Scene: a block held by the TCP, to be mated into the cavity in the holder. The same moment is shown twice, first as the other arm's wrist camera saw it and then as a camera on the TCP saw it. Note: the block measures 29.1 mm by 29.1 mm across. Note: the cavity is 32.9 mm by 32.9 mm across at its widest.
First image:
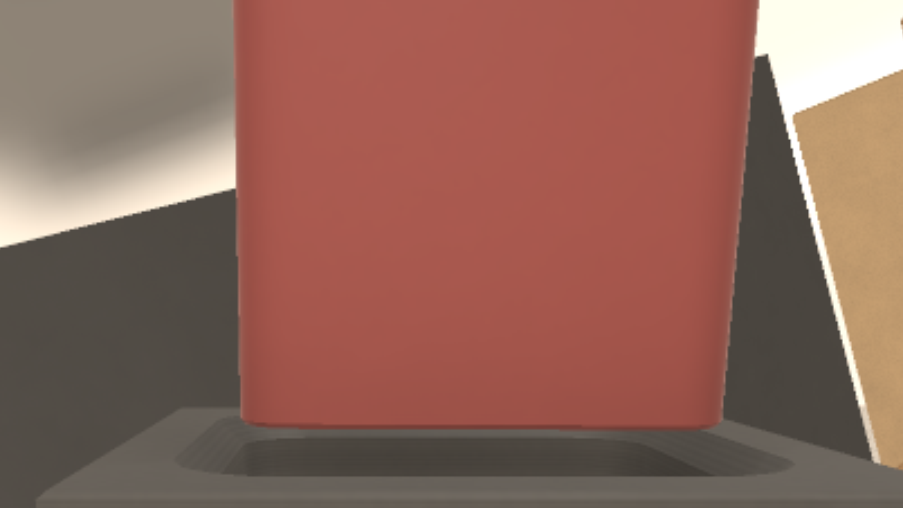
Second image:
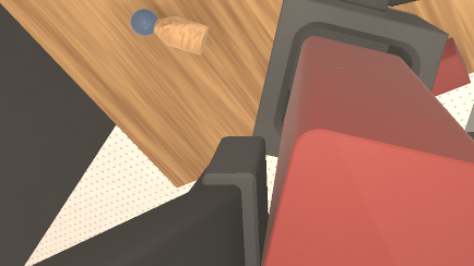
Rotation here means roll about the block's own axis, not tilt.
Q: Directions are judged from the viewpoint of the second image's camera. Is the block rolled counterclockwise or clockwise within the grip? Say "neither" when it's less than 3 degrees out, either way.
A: clockwise

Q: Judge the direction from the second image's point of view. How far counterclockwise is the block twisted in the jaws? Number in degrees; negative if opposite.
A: -15
